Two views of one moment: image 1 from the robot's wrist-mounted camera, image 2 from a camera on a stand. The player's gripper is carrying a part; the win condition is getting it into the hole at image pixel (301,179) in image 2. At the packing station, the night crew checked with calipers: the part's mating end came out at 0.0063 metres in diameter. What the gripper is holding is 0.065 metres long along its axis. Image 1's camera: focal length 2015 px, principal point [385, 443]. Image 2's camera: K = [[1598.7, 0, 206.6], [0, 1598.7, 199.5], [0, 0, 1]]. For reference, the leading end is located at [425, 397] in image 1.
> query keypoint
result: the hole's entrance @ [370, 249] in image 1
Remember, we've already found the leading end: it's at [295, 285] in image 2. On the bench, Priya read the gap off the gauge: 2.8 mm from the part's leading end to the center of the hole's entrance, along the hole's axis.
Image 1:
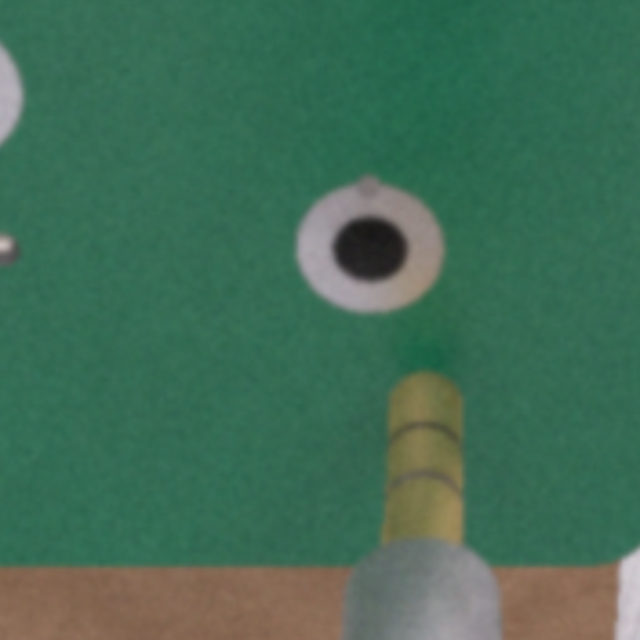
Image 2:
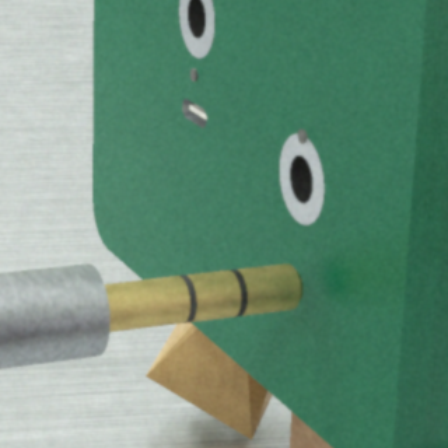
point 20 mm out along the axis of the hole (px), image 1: [362, 374]
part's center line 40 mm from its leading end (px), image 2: [19, 318]
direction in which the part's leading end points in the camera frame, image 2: [0.90, -0.08, 0.42]
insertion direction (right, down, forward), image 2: [0.90, -0.12, 0.41]
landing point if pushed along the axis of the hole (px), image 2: [313, 283]
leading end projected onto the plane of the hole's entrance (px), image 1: [426, 380]
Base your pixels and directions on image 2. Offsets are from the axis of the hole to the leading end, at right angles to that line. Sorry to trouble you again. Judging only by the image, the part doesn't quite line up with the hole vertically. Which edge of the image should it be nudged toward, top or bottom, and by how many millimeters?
Top, 14.5 mm
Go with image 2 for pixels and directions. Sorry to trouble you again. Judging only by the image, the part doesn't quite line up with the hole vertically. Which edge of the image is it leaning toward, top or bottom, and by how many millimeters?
Bottom, 14.5 mm
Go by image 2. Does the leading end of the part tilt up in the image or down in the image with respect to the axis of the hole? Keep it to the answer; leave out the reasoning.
down
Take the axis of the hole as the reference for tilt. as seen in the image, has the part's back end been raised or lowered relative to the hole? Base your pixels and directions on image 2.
it's been raised.
